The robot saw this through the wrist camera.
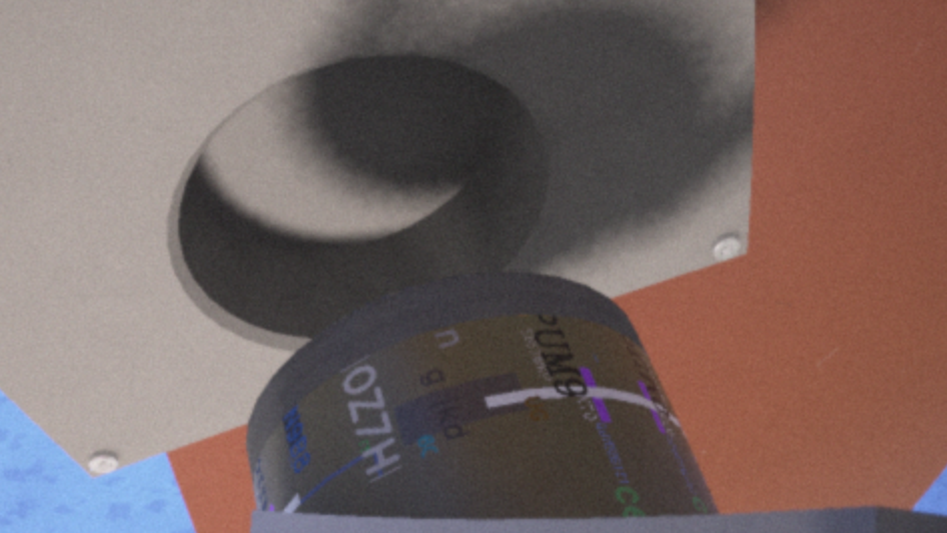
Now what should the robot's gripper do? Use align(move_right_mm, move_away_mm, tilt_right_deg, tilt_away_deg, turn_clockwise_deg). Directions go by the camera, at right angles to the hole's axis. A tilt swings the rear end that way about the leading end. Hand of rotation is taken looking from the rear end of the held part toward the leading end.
align(-1.8, -1.6, 0, 0, 0)
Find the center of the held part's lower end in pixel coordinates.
[445, 405]
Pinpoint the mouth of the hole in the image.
[371, 222]
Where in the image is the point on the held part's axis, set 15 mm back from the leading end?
[474, 494]
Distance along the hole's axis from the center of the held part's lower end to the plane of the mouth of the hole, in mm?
38 mm
